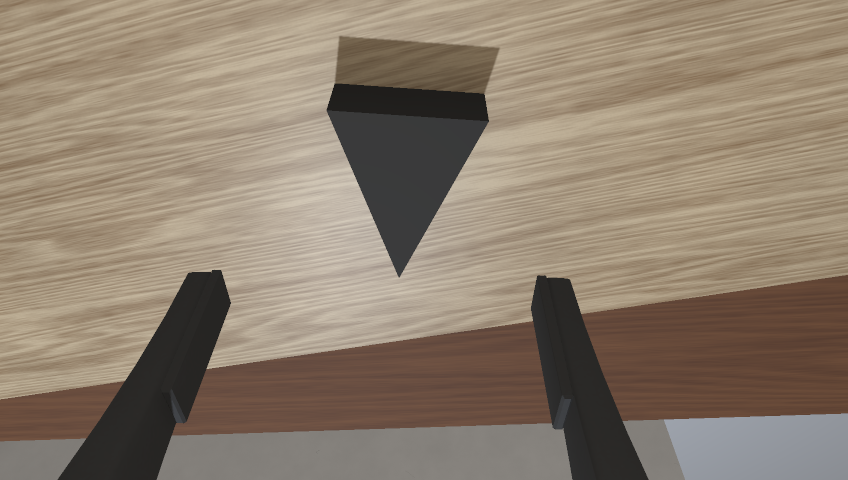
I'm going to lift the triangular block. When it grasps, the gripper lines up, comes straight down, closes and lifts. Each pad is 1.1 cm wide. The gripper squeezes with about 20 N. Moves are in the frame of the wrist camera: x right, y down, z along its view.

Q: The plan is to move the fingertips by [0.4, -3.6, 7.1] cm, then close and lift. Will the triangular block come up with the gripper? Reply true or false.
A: true
